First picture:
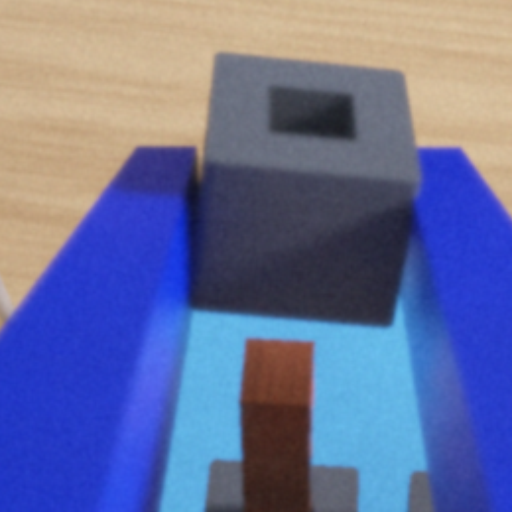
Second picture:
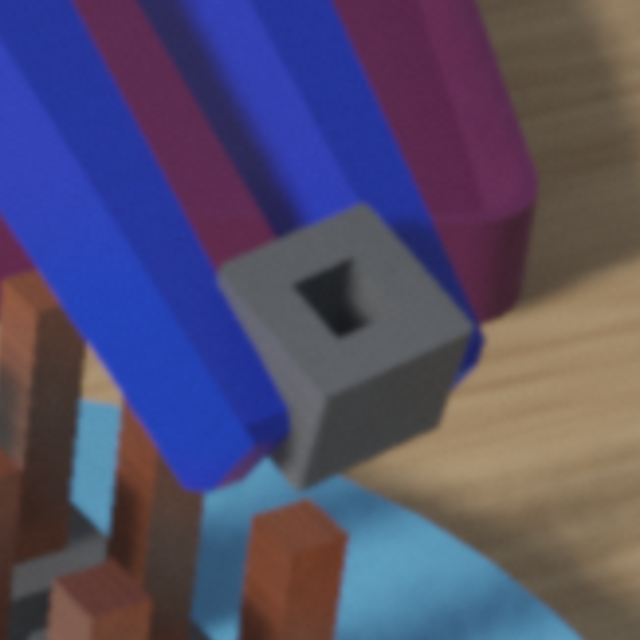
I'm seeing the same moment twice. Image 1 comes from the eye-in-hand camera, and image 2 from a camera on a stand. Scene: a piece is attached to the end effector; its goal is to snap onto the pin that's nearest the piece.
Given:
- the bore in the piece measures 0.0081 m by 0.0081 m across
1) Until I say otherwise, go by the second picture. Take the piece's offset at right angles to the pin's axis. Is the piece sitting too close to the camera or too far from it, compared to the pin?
Too close

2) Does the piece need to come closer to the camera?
No.

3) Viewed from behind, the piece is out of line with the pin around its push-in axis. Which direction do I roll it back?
Clockwise

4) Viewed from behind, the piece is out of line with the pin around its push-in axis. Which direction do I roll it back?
Clockwise

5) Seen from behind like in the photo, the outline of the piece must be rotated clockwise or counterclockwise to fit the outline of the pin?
clockwise

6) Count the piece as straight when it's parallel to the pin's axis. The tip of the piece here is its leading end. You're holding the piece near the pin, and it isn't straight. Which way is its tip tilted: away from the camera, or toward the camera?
away

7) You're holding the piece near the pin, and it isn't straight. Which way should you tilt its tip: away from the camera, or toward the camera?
toward

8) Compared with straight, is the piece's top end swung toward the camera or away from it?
The top end is swung toward the camera.

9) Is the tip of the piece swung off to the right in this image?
No.
